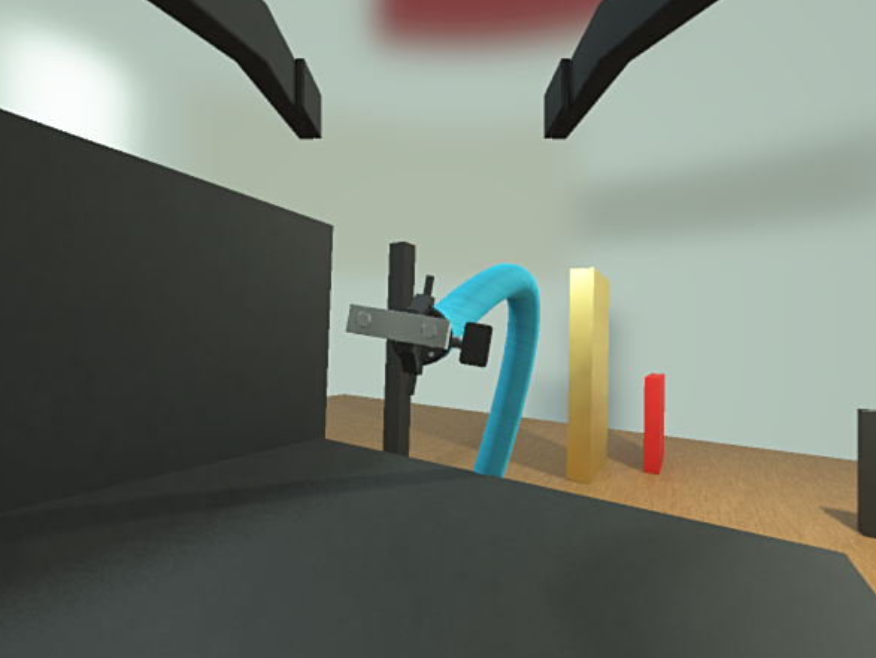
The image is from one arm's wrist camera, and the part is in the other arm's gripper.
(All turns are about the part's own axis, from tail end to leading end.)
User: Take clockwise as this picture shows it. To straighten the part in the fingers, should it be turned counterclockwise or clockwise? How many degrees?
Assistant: 0°

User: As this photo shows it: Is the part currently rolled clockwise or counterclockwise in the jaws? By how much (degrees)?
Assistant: 0°
